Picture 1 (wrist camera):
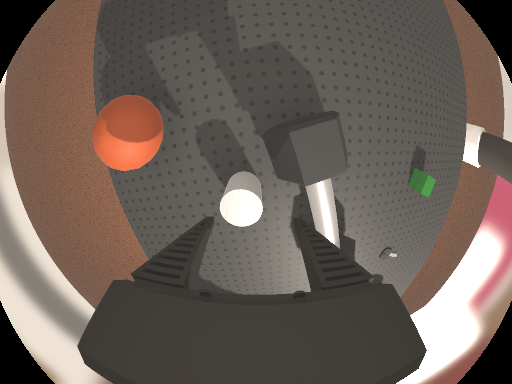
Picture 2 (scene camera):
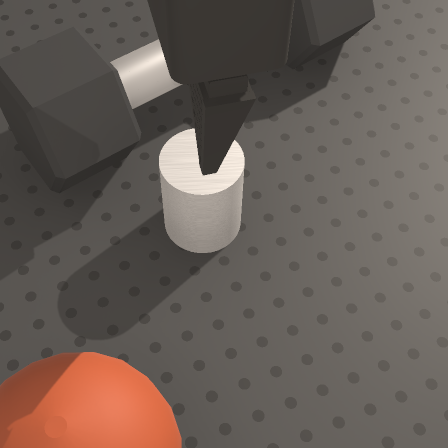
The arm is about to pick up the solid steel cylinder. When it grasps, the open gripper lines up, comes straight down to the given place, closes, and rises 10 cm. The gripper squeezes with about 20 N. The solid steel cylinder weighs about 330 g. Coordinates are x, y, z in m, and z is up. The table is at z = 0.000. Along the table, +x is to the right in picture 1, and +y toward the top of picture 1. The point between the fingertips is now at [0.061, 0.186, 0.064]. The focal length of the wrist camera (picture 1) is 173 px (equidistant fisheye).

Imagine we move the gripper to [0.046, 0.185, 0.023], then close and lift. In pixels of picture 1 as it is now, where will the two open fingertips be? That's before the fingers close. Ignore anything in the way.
[208, 195] and [268, 196]

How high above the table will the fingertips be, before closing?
0.023 m

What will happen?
It's held firmly, and lifts cleanly.

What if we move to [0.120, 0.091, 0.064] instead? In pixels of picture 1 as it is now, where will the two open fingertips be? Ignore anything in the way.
[284, 292] and [332, 287]

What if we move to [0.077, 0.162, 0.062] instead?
[239, 242] and [308, 241]

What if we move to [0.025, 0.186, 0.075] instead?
[163, 226] and [240, 230]

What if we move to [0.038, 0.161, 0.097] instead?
[178, 273] and [261, 280]

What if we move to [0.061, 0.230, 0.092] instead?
[192, 171] and [312, 173]

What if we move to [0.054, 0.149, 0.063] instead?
[212, 254] and [279, 255]

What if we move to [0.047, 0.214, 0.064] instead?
[189, 182] and [275, 183]
